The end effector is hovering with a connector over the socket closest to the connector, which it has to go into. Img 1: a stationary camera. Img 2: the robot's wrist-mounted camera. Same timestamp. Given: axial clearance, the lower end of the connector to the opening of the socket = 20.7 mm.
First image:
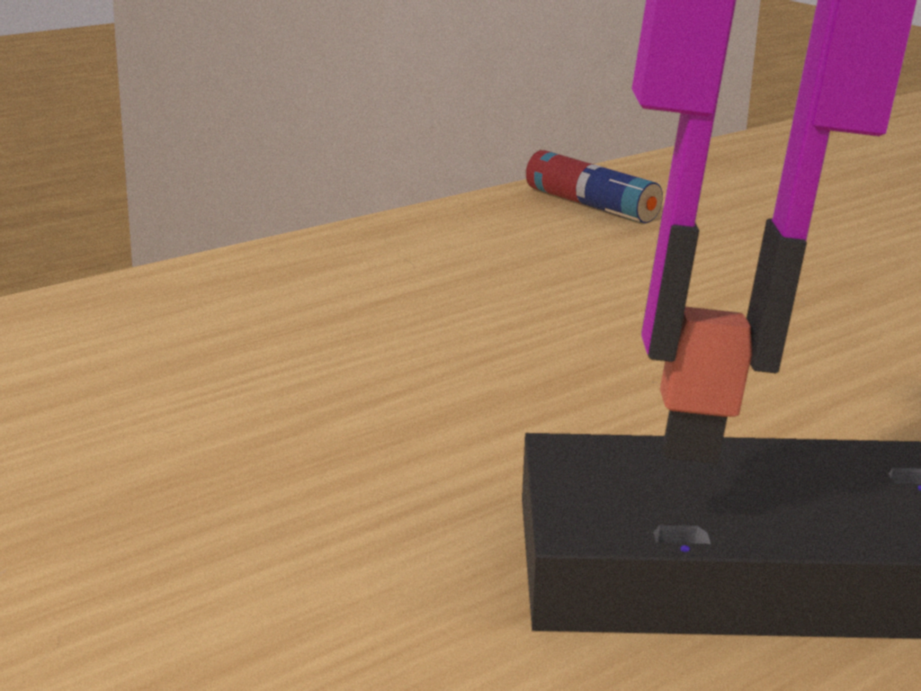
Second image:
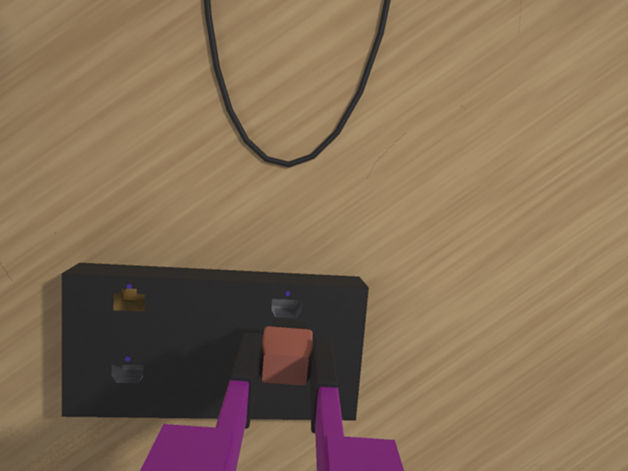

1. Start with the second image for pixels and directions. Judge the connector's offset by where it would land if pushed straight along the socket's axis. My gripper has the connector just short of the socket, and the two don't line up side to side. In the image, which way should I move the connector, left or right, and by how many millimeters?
Right, 0.8 mm
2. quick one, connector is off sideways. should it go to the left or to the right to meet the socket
to the right
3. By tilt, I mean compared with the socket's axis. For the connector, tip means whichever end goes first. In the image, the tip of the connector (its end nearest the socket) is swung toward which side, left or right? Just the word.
right
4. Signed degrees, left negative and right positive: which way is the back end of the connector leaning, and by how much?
-5.6°
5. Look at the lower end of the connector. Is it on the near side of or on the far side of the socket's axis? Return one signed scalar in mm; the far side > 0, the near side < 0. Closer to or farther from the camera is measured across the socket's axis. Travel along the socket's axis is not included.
1.8
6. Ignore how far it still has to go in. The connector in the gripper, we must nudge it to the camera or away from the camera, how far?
To the camera, 1.8 mm.
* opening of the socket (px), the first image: [680, 534]
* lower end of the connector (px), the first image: [688, 453]
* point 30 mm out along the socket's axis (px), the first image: [692, 422]
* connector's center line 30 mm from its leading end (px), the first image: [712, 335]
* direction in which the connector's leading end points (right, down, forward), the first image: [-0.12, 0.92, 0.37]
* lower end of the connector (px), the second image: [288, 329]
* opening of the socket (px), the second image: [286, 308]
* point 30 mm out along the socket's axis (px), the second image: [291, 333]
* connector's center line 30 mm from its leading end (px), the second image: [285, 363]
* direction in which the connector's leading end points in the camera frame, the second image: [-0.02, -0.19, 0.98]
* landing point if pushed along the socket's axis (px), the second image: [285, 312]
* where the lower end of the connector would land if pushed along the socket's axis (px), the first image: [681, 530]
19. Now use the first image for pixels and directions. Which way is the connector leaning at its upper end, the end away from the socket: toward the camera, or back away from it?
Back away from it
